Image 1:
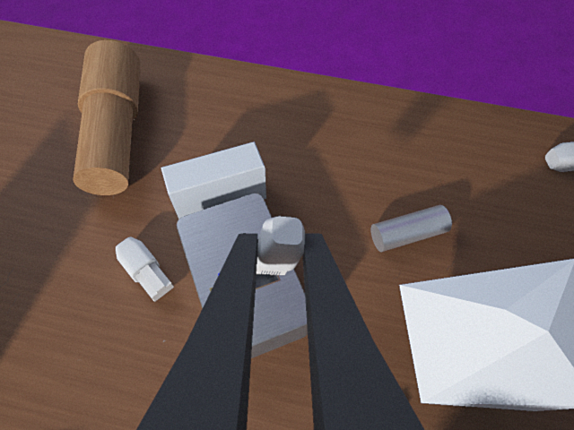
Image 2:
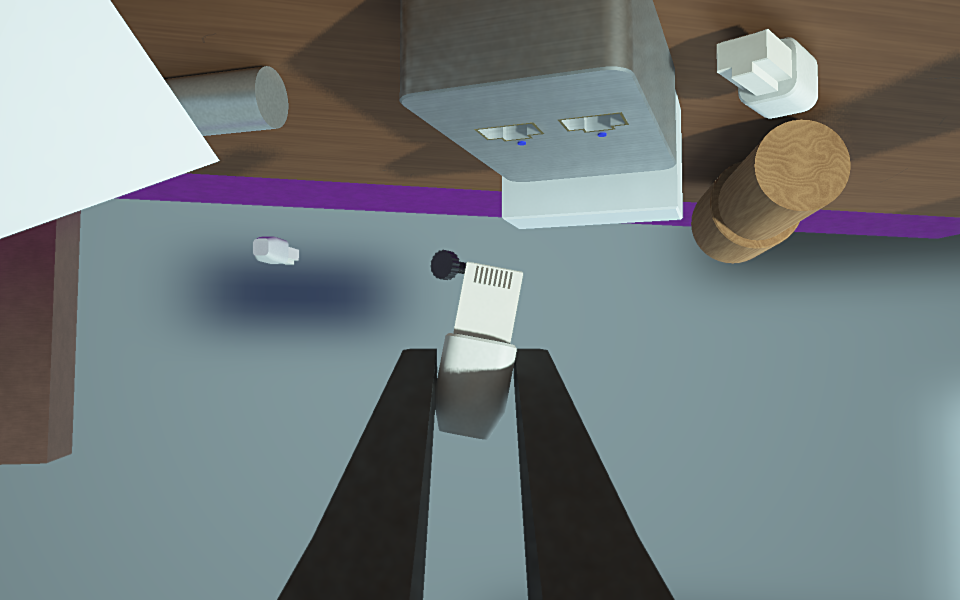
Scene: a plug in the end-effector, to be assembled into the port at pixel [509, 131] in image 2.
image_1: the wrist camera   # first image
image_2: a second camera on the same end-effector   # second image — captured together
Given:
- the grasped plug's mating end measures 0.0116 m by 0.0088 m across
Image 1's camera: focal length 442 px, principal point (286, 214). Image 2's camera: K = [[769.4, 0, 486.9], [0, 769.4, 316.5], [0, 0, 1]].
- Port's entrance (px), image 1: (264, 277)
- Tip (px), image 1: (270, 266)
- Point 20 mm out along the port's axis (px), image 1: (262, 261)
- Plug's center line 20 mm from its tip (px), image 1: (279, 247)
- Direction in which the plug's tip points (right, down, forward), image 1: [-0.20, 0.45, 0.87]
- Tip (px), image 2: (494, 268)
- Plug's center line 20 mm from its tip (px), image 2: (476, 364)
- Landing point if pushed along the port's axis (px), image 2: (494, 121)
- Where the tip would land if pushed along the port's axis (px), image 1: (271, 291)
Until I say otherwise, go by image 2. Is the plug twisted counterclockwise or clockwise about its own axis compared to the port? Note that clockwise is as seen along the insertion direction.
Clockwise
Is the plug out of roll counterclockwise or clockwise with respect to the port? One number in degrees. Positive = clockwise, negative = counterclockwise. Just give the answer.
+21.4
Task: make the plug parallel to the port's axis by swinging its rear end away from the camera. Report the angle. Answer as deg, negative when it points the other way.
+1.4
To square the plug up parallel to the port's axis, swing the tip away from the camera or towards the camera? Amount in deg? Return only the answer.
1.4° towards
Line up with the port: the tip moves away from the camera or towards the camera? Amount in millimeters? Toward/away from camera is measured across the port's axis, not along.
7.0 mm away
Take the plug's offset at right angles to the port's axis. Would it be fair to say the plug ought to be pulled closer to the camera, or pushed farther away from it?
pushed
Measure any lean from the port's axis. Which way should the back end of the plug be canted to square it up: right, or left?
It should be canted right.
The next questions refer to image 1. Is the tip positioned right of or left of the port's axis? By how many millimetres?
2.9 mm right
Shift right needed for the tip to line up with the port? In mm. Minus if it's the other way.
-2.9
